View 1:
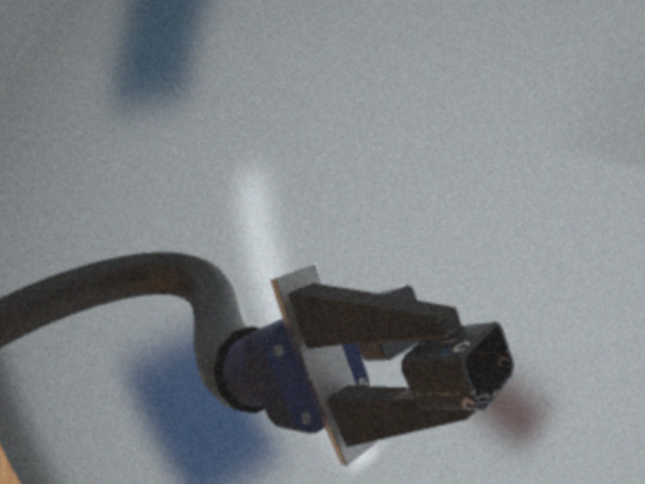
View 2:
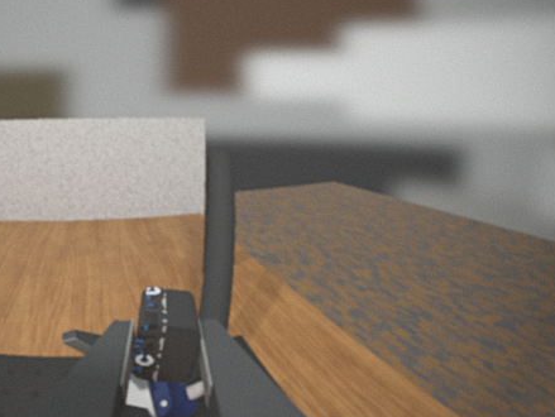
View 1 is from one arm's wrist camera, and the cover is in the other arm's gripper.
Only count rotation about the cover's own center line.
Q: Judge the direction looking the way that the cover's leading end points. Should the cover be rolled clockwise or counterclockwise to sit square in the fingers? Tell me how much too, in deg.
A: Counterclockwise, 8 degrees
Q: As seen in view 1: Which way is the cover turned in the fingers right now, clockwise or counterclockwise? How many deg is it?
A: Counterclockwise, 8 degrees
